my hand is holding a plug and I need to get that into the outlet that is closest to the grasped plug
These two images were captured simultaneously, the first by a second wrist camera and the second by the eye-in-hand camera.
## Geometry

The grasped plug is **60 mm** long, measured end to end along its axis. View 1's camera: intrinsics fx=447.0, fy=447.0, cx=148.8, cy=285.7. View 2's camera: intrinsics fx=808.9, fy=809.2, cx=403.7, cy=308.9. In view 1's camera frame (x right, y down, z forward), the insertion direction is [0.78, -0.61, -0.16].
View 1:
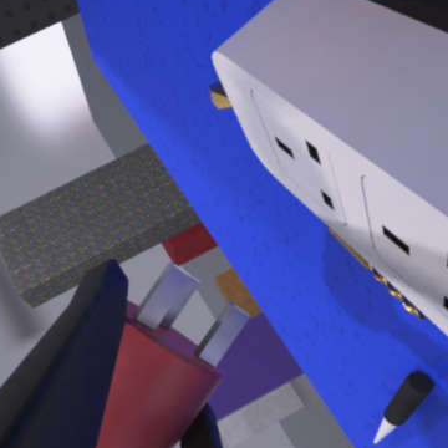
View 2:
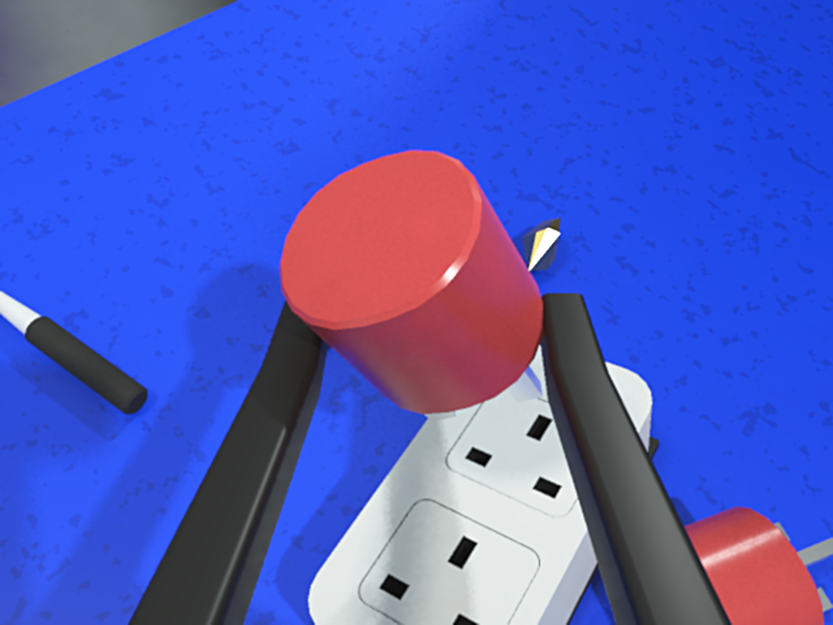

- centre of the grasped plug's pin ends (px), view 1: [200, 281]
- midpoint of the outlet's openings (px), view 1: [299, 160]
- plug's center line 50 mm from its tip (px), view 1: [108, 414]
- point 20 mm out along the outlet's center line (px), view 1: [243, 204]
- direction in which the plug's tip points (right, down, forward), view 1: [0.56, -0.83, -0.07]
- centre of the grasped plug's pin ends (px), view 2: [483, 368]
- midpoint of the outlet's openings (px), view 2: [527, 446]
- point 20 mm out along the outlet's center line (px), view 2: [523, 405]
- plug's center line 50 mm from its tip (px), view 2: [396, 261]
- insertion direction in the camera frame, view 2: [0.17, 0.68, 0.71]
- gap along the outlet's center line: 44 mm
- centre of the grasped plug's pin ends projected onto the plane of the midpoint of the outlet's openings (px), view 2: [498, 465]
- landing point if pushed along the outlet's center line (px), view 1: [323, 187]
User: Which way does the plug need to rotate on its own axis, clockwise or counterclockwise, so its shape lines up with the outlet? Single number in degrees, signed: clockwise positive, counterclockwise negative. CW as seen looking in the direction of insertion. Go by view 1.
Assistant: 32
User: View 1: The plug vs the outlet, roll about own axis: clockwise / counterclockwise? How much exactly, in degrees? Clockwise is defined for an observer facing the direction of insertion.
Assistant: counterclockwise, 32°
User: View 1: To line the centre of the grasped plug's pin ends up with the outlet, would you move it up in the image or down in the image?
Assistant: up
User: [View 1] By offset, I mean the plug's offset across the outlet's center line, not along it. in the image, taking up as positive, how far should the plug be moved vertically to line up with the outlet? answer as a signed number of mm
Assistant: +10 mm
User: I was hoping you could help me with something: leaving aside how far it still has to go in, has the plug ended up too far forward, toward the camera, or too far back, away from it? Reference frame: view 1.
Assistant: forward
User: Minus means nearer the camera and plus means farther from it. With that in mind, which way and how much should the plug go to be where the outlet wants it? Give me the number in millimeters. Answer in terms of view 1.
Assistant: +2 mm
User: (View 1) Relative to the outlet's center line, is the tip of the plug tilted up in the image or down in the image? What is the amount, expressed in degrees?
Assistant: up, 18°
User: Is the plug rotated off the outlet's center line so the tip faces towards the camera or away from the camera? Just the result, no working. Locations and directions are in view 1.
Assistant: away
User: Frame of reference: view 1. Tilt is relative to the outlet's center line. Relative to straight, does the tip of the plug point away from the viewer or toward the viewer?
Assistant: away
